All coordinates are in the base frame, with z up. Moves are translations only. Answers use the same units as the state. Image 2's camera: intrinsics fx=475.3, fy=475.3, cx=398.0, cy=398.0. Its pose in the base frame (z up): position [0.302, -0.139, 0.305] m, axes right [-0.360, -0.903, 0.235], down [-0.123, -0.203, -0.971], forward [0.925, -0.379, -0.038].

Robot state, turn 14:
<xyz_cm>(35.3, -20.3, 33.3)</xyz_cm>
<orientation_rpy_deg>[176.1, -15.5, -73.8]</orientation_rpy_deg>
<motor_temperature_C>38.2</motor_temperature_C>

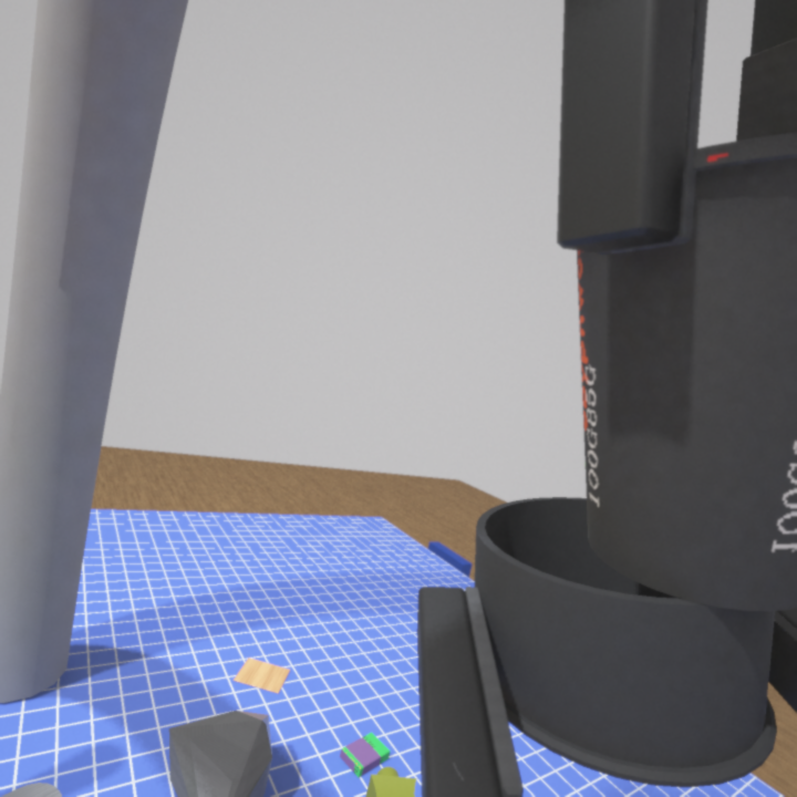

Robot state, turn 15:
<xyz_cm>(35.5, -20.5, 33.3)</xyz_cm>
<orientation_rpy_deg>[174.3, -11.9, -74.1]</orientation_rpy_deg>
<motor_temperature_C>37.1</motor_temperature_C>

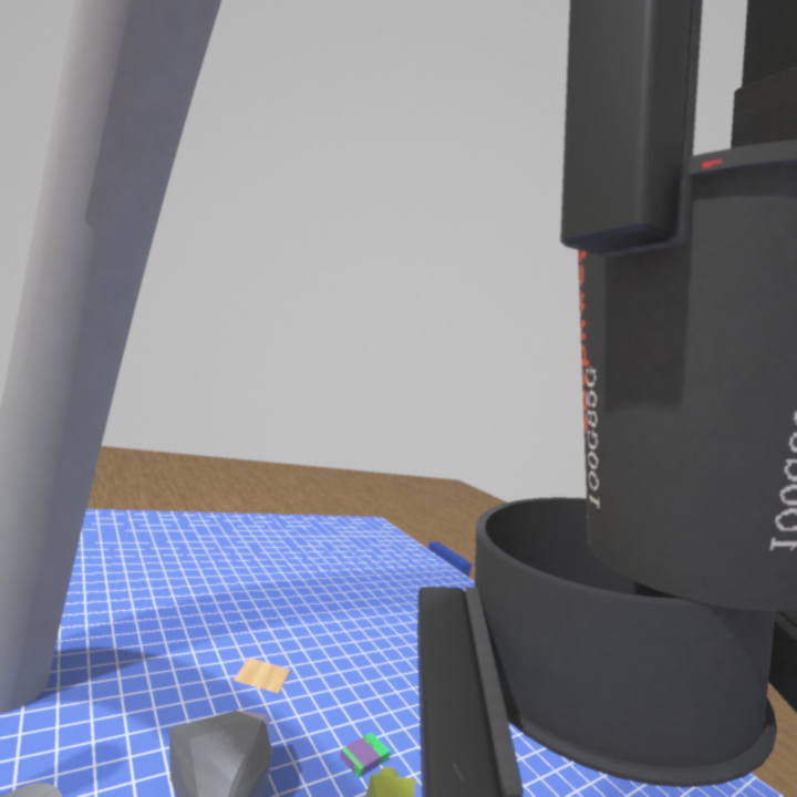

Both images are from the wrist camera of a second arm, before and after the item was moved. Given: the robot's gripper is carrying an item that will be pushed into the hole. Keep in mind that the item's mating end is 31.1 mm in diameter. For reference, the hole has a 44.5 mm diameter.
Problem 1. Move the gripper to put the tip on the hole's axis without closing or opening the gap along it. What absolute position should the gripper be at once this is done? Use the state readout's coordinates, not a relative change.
(36.7, -20.1, 33.2)

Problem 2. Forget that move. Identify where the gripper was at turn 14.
(35.3, -20.3, 33.3)
